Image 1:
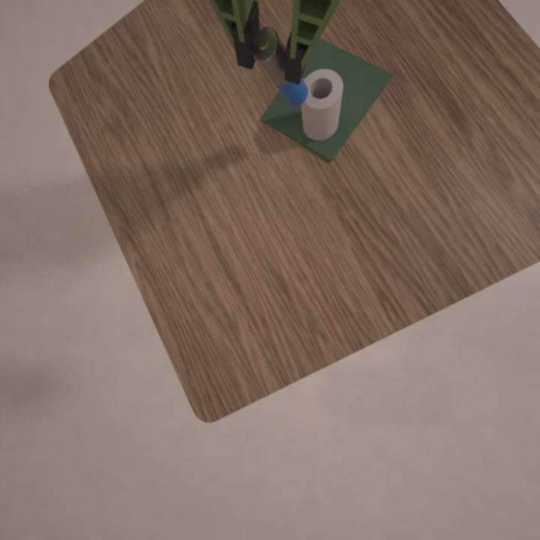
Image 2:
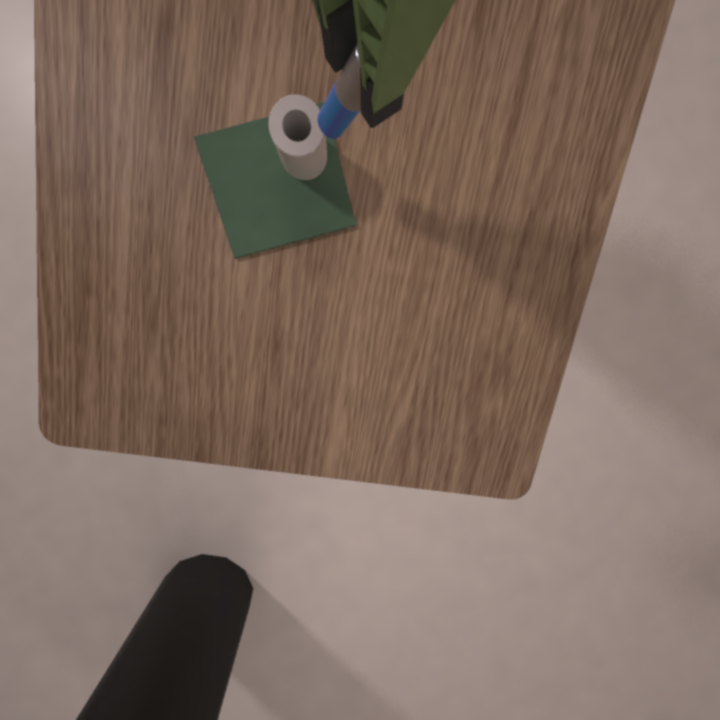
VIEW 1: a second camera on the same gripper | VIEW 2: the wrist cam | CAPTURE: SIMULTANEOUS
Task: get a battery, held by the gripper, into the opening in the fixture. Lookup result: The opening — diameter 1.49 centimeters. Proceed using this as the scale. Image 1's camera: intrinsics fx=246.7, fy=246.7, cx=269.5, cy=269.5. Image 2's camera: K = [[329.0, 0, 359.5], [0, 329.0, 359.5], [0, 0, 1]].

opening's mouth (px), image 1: [321, 88]
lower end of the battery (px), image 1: [297, 94]
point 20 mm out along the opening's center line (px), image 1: [321, 62]
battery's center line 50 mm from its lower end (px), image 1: [264, 44]
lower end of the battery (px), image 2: [331, 123]
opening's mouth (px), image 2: [296, 125]
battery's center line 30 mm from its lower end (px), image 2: [354, 87]
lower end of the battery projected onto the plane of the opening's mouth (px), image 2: [331, 131]
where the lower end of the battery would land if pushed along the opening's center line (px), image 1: [298, 104]
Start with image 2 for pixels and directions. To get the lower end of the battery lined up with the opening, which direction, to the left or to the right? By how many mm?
left, 17.4 mm
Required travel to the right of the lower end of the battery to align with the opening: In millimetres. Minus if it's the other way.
-17.4
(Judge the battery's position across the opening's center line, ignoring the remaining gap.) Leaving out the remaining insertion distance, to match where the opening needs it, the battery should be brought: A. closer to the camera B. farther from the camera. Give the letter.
B
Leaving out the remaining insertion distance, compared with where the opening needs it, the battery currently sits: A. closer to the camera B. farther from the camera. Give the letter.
A
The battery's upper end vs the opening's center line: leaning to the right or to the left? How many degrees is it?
right, 19°
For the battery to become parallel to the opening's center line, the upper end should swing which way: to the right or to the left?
left
